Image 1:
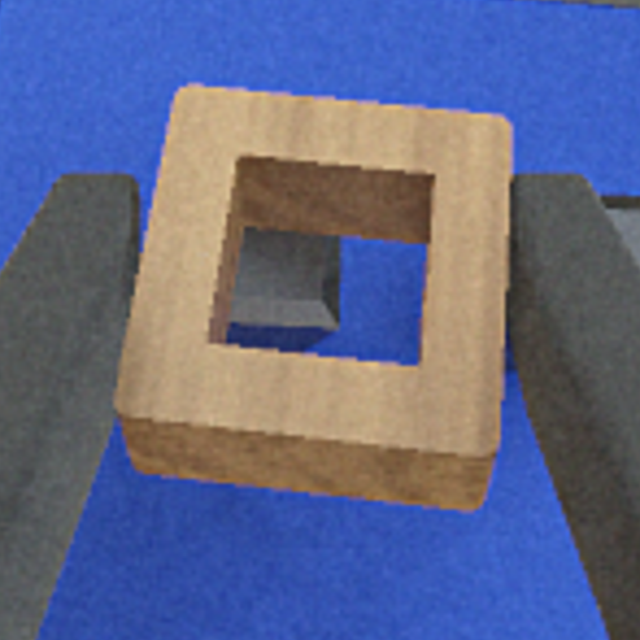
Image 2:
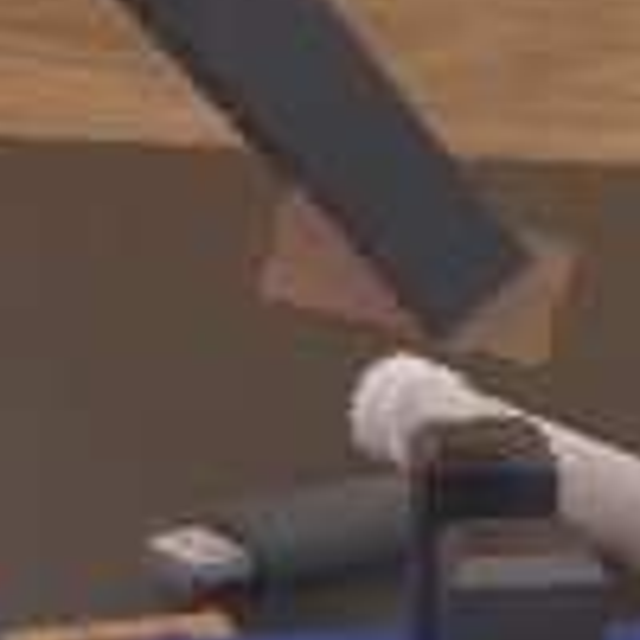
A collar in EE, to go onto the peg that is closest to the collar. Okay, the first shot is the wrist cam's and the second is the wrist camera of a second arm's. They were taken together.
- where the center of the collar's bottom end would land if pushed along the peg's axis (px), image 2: [402, 442]

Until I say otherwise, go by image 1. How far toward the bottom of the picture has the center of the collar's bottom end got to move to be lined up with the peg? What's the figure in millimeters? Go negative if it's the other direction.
-8.6
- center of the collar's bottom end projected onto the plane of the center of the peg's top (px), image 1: [300, 340]
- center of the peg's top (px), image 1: [269, 242]
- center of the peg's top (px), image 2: [484, 431]
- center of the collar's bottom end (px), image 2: [403, 327]

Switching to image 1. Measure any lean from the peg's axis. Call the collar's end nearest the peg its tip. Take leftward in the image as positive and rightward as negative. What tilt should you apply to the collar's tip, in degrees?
10°
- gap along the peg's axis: 11.9 mm
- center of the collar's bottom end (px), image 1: [324, 322]
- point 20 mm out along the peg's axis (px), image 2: [487, 240]

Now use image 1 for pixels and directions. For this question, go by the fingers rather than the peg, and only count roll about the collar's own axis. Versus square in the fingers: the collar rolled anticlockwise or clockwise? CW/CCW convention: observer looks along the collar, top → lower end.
clockwise
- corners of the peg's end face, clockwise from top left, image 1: [217, 183], [325, 190], [322, 301], [212, 295]
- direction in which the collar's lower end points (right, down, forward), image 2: [-0.26, 0.97, -0.01]

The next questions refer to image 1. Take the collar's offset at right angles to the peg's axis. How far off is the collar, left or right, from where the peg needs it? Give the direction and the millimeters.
2.9 mm right

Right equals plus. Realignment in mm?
-2.9 mm
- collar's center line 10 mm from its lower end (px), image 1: [324, 269]
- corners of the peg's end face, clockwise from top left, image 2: [431, 418], [527, 416], [539, 445], [439, 447]

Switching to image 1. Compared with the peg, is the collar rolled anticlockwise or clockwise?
clockwise

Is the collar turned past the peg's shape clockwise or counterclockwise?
clockwise

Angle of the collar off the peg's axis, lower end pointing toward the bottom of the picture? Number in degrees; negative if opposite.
16

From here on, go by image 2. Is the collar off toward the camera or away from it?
toward
